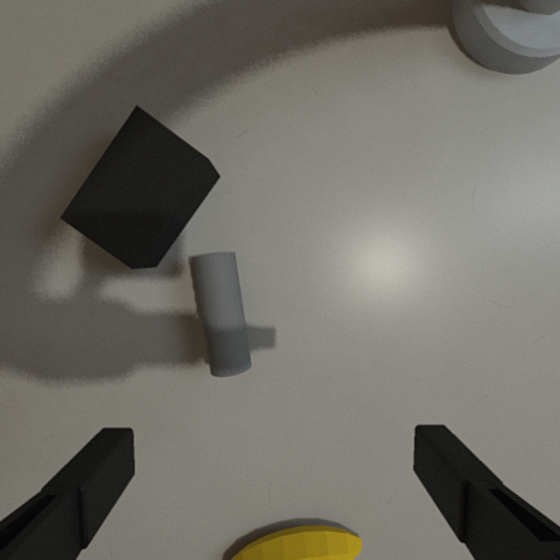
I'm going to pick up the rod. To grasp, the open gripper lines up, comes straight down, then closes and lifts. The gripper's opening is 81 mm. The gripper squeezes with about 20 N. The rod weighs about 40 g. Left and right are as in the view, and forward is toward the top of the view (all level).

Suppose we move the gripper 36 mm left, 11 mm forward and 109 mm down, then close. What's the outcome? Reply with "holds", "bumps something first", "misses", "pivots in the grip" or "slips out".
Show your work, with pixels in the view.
Open fingertips: (157, 327) and (281, 326)
Their height above the table: 14 mm
Way in: clear.
The fingers overlap it by 13 mm from their tips.
Width at the pads: 27 mm
Once gripped, the pads press on it about 5° from head-on.
Weight: about 40 g
Center of mass: (222, 312), 9 mm horizontally from the middle of where it's gripped
The pads can hold that.
Answer: holds
